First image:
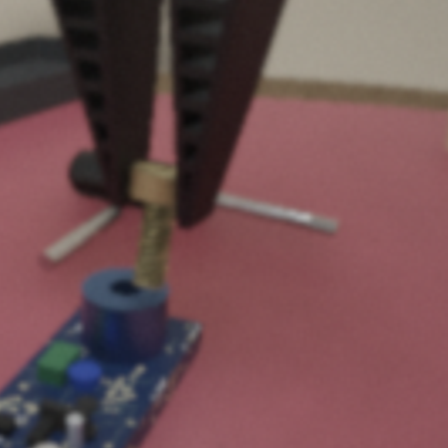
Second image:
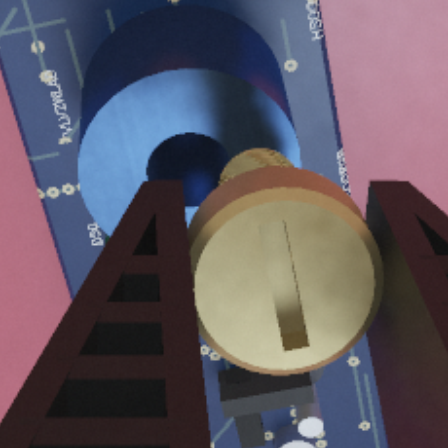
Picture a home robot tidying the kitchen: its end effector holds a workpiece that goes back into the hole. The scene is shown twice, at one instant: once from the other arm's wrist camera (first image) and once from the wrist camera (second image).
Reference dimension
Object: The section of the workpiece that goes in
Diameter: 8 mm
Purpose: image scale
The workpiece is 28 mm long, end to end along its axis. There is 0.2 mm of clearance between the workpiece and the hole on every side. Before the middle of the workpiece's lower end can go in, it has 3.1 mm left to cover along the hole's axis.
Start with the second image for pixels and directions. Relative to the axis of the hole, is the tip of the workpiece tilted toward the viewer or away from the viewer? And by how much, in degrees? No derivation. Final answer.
Away, 14°
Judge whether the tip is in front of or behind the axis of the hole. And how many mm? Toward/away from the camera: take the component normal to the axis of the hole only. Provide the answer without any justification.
Behind, 1.0 mm
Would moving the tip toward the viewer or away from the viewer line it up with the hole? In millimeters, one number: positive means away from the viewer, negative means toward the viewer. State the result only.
-1.0
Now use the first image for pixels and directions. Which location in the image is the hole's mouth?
(125, 287)
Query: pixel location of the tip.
(148, 284)
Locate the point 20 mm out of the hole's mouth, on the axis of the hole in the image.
(127, 211)
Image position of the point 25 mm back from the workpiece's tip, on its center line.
(164, 180)
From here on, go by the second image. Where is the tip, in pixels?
(258, 186)
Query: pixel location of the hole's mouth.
(189, 170)
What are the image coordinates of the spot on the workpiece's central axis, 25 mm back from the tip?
(281, 275)
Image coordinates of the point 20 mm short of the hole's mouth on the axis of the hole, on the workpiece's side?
(199, 286)
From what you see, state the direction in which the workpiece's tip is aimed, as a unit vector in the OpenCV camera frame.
[0.03, -0.32, 0.95]
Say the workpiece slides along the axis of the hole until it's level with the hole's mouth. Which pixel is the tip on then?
(256, 170)
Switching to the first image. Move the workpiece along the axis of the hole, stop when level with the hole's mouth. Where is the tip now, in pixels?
(147, 295)
